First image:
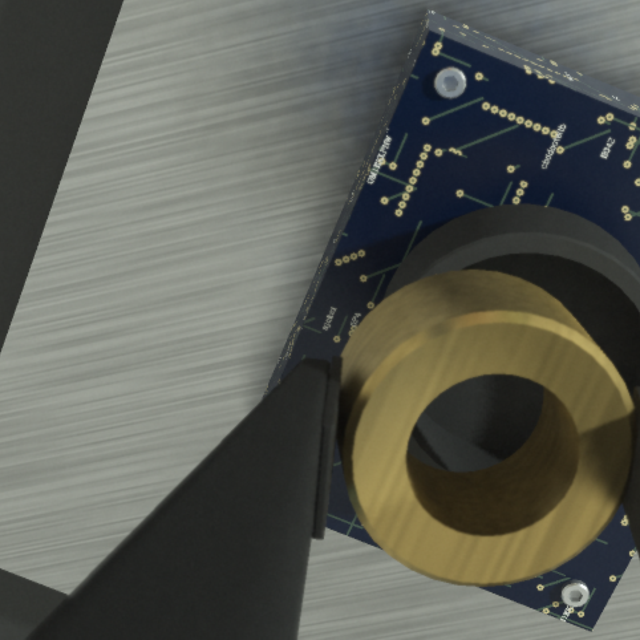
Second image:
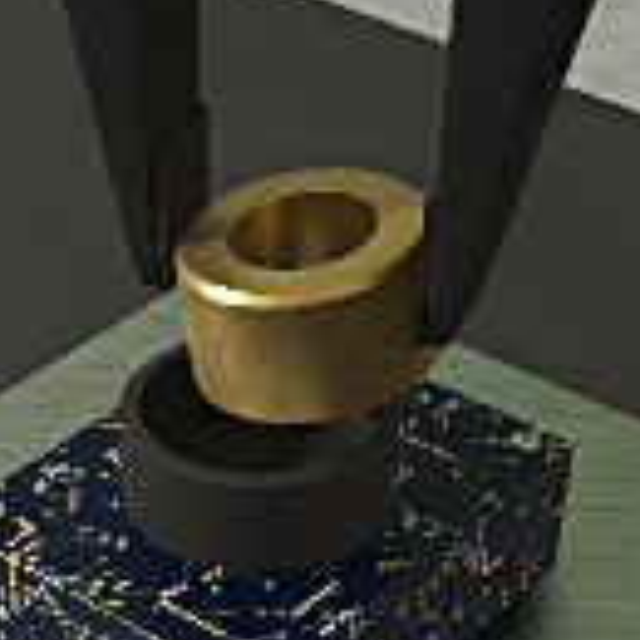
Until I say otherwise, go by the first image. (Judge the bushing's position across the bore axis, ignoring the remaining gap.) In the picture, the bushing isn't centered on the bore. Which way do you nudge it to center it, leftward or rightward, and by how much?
Rightward, 8.1 mm

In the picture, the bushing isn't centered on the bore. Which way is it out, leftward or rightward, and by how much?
Leftward, 8.1 mm

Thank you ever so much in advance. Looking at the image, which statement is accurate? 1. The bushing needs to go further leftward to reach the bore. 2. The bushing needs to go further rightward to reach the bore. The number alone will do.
2

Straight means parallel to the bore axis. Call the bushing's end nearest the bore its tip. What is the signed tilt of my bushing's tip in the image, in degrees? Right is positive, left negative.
-8°

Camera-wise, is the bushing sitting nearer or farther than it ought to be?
nearer

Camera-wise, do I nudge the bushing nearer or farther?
farther

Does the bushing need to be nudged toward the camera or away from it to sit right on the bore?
Away from it
